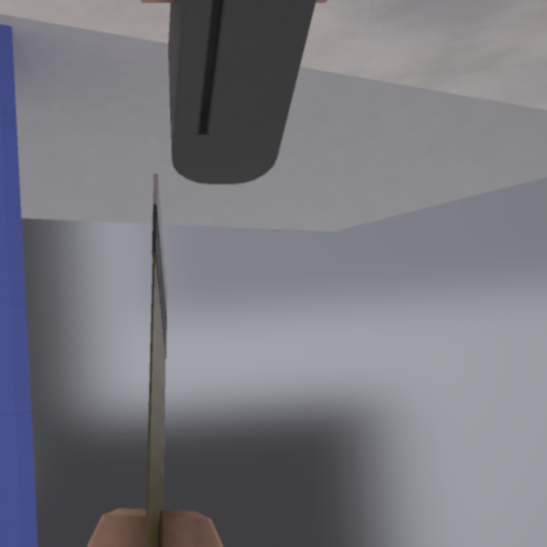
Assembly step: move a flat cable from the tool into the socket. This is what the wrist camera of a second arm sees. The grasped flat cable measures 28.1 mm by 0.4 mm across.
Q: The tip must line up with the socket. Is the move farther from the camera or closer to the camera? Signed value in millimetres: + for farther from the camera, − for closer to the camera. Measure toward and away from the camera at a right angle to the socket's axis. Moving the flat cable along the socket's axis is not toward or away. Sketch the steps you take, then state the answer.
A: Tip at (161, 240), socket at (210, 68)
Gap along the axis ≈ 26.8 mm
Pushed straight in, it lands at (157, 81)
Its miss has a component of 9.5 px farther from the camera
Scale that way ≈ 5.11 px/mm
Offset = 9.5 / 5.11 = 1.9 mm
Answer: -1.9
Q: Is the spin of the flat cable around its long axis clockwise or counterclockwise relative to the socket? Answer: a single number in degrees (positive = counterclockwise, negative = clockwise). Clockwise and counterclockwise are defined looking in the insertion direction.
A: 4
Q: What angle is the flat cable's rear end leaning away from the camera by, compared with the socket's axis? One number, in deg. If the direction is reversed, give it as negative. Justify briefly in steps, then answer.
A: If it were straight, the flat cable would be seen about 57° from end-on
It's seen about 59° from end-on
Its rear end leans 59 - 57 = 2° farther from the camera, so its tip points closer to the camera
Answer: 2
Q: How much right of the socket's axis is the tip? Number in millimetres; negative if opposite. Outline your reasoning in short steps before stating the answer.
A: Tip at (161, 240), socket at (210, 68)
Gap along the axis ≈ 26.8 mm
Pushed straight in, it lands at (157, 81)
Its miss has a component of 53.6 px left
Scale that way ≈ 7.15 px/mm
Offset = 53.6 / 7.15 = 7.5 mm
Answer: -7.5
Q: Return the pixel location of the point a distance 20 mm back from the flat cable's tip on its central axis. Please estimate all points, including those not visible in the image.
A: (158, 391)
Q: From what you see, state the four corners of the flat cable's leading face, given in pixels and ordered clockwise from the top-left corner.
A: (154, 177), (158, 177), (167, 289), (164, 289)
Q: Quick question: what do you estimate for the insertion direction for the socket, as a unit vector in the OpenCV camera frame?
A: [0.00, -0.86, 0.51]
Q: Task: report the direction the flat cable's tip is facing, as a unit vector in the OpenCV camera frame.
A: [0.04, -0.87, 0.48]
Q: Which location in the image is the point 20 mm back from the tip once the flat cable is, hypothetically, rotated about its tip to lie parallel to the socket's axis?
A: (164, 389)
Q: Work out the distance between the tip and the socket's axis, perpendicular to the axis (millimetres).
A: 7.7
